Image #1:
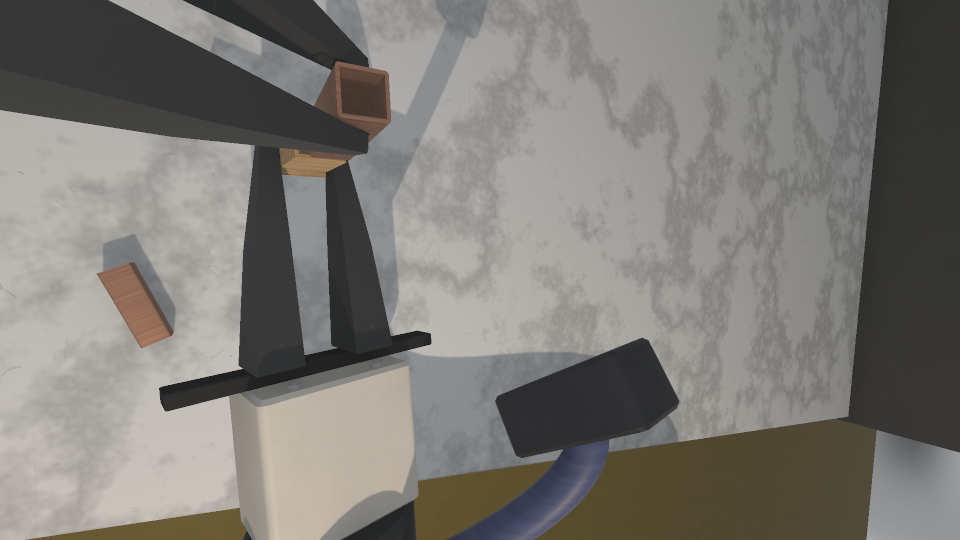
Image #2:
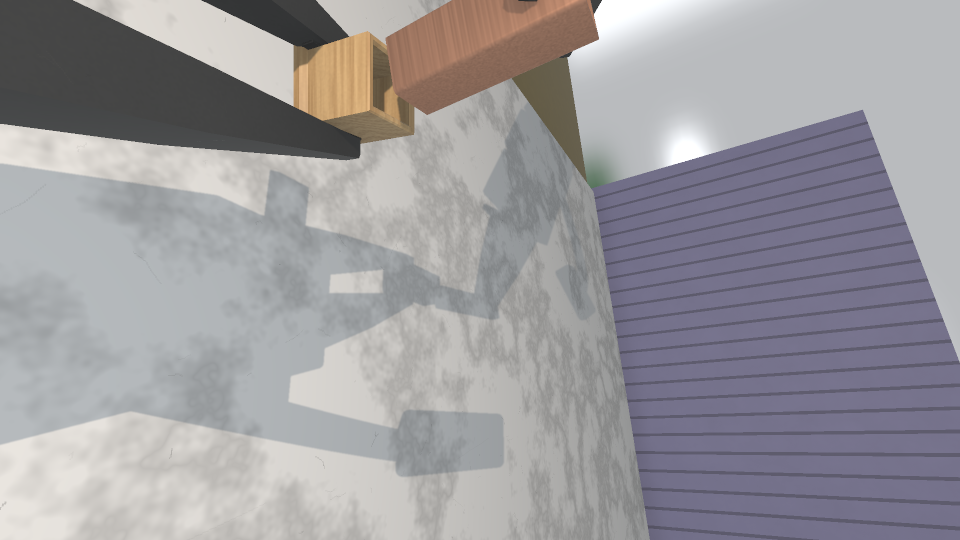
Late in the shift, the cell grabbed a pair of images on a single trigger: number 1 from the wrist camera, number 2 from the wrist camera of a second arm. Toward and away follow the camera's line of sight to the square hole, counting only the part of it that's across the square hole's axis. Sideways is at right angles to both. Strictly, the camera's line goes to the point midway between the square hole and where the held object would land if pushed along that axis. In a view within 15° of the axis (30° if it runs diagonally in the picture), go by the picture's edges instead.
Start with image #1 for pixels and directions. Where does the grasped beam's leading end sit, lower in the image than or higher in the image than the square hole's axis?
Lower
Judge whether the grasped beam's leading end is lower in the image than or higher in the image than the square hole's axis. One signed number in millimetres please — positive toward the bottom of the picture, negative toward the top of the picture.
4
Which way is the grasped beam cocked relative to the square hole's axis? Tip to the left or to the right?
Right
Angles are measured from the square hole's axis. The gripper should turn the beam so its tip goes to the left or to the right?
So the tip goes to the left.
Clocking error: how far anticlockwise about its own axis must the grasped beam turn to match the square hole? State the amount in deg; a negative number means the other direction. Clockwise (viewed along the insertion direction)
2
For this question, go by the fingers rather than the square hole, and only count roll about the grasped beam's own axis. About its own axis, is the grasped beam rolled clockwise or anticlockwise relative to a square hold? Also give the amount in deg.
Anticlockwise, 4 degrees
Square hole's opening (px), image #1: (319, 133)
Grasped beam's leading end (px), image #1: (330, 138)
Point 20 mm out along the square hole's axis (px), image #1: (342, 118)
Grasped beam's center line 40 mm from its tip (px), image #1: (358, 100)
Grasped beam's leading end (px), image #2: (408, 78)
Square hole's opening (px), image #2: (393, 86)
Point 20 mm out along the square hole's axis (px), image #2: (458, 71)
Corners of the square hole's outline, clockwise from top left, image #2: (374, 43), (410, 70), (410, 125), (374, 105)
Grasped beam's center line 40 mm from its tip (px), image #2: (558, 2)
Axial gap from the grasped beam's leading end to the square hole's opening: 7 mm
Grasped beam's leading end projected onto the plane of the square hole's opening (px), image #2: (385, 83)
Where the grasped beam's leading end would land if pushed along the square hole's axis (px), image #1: (322, 143)
